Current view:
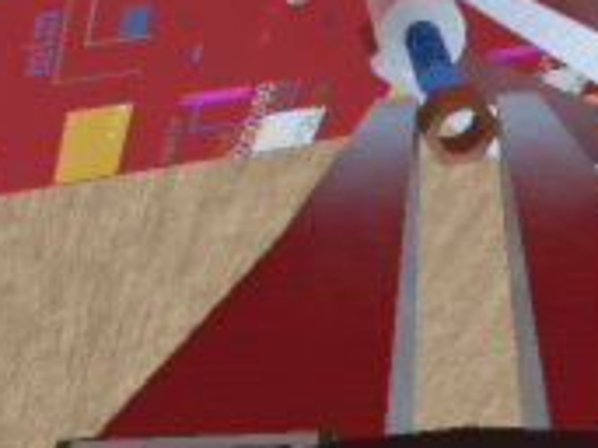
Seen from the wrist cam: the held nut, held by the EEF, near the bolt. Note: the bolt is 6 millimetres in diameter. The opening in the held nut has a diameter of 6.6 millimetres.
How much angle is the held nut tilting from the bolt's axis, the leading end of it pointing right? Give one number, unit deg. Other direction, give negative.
-8.2
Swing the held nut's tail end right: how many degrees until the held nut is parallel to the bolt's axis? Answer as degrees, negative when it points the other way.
-8.2
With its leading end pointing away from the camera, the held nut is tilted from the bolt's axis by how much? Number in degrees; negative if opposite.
-8.4
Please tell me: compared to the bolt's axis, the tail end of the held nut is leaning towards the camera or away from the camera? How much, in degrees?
8.4 degrees away
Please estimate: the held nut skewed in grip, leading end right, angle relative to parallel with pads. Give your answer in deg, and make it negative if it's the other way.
-17.6
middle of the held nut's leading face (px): (450, 115)
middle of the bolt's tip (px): (438, 81)
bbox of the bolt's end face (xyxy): [418, 62, 457, 99]
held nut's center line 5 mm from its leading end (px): (462, 132)
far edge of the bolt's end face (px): (444, 98)
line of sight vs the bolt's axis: 22.5 degrees
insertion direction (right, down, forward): [-0.16, -0.32, 0.93]
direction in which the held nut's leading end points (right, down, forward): [-0.33, -0.39, 0.86]
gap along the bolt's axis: 13 mm
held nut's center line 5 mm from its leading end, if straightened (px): (455, 129)
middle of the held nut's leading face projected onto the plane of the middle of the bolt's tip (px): (438, 81)
